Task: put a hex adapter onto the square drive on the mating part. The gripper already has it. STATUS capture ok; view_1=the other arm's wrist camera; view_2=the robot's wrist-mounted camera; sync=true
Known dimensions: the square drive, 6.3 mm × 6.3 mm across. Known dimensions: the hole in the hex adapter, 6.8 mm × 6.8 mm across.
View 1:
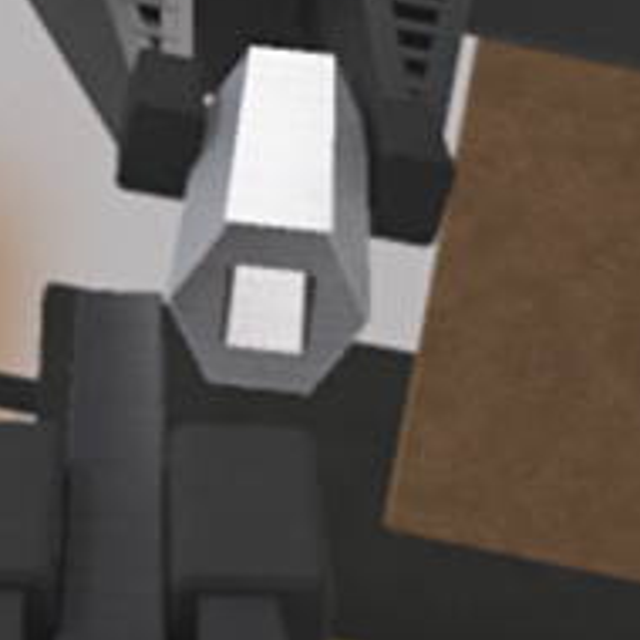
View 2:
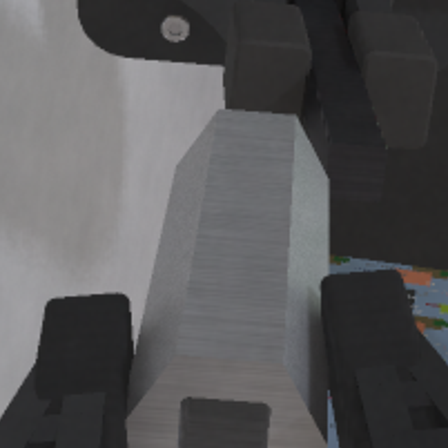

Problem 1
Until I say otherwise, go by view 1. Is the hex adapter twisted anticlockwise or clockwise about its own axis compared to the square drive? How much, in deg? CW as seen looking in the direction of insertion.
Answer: 2° anticlockwise

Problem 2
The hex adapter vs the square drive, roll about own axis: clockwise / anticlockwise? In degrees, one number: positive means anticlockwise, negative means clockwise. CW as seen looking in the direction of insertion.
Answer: 2

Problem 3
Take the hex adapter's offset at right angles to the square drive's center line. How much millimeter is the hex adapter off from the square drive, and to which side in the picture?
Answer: 11 mm to the right

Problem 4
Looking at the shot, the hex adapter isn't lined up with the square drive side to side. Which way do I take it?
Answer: Left

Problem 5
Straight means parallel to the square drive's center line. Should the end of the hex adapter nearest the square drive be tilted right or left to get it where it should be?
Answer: right

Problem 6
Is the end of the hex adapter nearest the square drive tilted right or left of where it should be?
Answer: left

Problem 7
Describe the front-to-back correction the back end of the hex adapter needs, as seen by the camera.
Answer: Leaning toward the camera

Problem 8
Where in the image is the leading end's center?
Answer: [267, 309]

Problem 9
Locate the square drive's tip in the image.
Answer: [119, 327]

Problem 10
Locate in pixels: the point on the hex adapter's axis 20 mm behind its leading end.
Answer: [276, 209]

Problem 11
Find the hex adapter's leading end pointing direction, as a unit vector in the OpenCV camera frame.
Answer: [-0.08, 0.48, -0.88]

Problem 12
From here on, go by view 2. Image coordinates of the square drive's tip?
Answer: [355, 173]

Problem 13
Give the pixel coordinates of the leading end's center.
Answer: [252, 171]

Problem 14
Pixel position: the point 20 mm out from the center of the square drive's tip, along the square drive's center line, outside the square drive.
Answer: [381, 264]

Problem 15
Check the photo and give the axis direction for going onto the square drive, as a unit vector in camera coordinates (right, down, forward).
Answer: [-0.10, -0.23, 0.97]

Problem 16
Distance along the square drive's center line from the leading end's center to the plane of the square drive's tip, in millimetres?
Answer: 3 mm

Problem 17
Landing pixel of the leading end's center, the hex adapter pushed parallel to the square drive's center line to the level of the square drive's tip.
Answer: [251, 160]

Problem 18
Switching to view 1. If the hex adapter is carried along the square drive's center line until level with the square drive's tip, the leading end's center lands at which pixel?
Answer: [269, 326]

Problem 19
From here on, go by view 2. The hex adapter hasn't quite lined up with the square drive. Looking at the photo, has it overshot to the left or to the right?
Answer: It has overshot to the left.

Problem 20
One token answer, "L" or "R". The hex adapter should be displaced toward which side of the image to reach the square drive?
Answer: R

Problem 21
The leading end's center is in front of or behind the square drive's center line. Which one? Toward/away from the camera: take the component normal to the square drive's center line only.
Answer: in front

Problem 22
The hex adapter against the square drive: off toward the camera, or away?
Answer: toward the camera
